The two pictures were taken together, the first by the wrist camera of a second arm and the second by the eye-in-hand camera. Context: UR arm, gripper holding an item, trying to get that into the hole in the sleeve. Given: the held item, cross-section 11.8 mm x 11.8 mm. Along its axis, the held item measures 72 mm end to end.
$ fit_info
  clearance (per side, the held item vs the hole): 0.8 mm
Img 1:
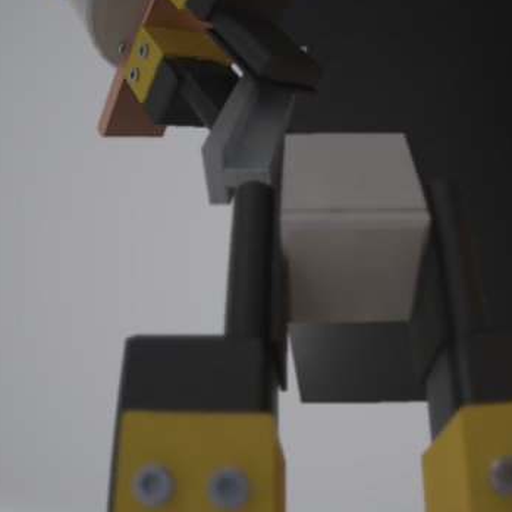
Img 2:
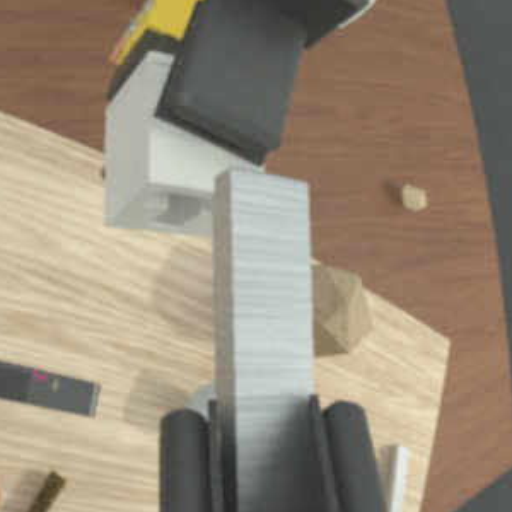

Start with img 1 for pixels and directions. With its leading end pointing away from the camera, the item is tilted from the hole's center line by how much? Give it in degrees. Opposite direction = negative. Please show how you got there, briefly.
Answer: Leading end at [236, 178]
30 mm back along its center line: [263, 110]
If it were straight, that would be at [250, 106]
The difference has a component of 3.3 px farther from the camera
At about 4.01 px/mm, that's 3.3 / 4.01 = 0.8 mm
Its rear end leans asin(0.8 / 30) = 2° that way, so its leading end points closer to the camera
Answer: -2
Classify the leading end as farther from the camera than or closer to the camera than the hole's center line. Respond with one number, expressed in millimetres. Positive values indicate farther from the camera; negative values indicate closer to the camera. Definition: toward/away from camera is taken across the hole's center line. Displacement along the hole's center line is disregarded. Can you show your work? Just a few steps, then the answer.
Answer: Img 1: leading end at [236, 178], hole at [343, 183]
Img 2: leading end at [245, 184], hole at [181, 213]
Let g be the gap along the axis, d the offset away from img 1's camera, and s the offset to the right in img 1
s ≈ -18.7 mm
In img 1 it looks 2.9 mm out along the axis: 0.55 g - 0.82 d - 0.15 s = 2.9
In img 2 it looks -3.7 mm out along the axis: 0.93 g + 0.14 d + 0.34 s = -3.7
Solving: g = 2.6 mm, d = 1.6 mm
Answer: 1.6
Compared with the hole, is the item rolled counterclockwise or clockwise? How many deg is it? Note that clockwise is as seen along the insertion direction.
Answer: 1 degree clockwise
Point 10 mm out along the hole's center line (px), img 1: [340, 153]
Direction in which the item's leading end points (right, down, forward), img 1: [-0.07, 0.64, -0.77]
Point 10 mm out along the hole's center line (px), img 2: [183, 271]
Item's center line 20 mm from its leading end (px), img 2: [249, 329]
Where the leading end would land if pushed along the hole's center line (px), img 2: [244, 168]
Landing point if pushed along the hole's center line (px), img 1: [235, 186]
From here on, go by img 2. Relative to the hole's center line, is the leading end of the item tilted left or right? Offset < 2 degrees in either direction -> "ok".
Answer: ok
